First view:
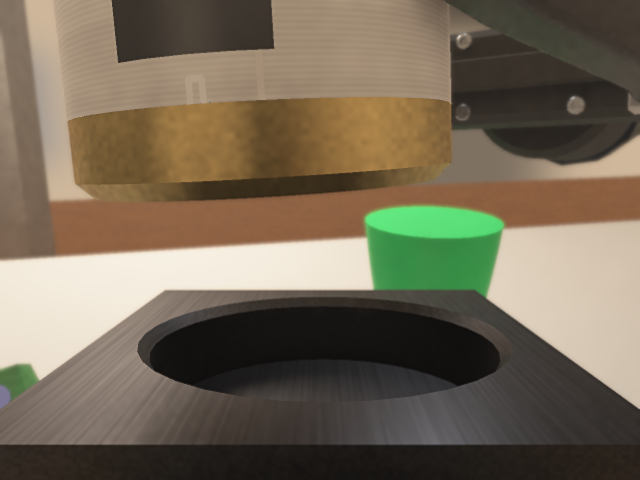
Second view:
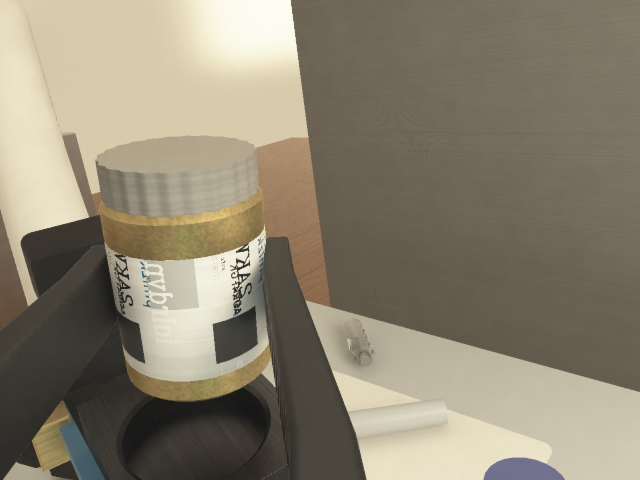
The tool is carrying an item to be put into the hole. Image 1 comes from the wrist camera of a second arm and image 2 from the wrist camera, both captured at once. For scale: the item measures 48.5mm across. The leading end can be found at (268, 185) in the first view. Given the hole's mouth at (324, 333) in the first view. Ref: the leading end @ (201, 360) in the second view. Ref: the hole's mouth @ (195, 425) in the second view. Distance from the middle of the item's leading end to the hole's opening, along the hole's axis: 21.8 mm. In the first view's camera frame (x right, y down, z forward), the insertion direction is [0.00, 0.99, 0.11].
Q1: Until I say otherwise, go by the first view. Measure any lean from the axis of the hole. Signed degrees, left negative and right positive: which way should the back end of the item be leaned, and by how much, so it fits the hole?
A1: +3°

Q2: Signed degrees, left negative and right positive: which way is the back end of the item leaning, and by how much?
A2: -3°

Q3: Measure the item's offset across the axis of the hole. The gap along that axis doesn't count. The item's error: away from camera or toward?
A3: Toward the camera.

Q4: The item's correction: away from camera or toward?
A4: Away from the camera.

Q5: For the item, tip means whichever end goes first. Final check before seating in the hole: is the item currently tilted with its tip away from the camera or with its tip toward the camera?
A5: It is tilted with its tip 2° away from the camera.

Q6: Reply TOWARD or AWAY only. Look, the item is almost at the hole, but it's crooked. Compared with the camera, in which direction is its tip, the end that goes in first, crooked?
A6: AWAY
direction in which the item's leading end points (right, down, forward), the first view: [0.05, 0.99, 0.15]
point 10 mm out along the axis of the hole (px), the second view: (191, 403)
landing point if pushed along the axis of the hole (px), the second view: (209, 408)
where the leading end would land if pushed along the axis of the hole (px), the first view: (270, 342)
